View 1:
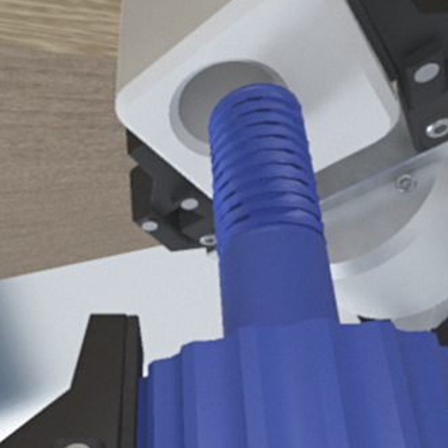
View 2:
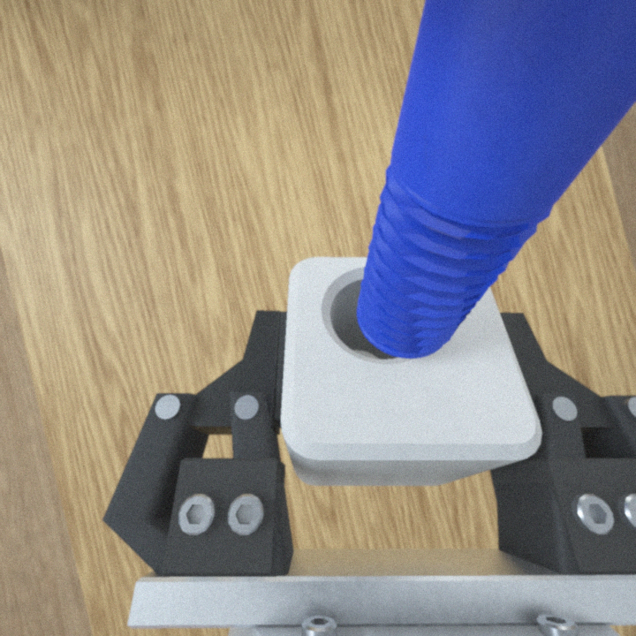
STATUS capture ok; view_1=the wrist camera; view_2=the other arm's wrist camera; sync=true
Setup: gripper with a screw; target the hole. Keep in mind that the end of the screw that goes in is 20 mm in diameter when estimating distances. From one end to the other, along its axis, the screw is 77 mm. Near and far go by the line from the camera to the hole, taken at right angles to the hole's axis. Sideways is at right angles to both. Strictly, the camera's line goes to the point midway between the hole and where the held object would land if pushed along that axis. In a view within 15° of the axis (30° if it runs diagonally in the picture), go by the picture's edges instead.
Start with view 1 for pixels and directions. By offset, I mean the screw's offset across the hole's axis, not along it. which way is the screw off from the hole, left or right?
right
